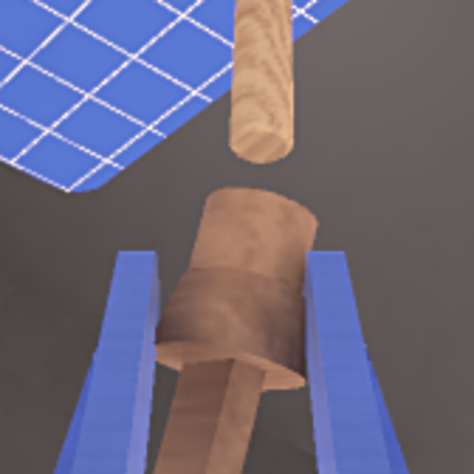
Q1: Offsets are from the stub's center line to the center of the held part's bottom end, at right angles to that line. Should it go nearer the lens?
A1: Yes
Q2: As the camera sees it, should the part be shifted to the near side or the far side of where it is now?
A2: the near side
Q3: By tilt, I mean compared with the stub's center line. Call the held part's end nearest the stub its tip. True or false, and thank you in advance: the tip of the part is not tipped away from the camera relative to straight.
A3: True
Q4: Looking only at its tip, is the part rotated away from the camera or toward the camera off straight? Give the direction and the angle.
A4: Toward the camera, 13°
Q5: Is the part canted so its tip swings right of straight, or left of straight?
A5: Right
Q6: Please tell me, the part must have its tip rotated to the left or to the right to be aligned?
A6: To the left.
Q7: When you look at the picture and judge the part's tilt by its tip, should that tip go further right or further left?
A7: The tip should go further left.
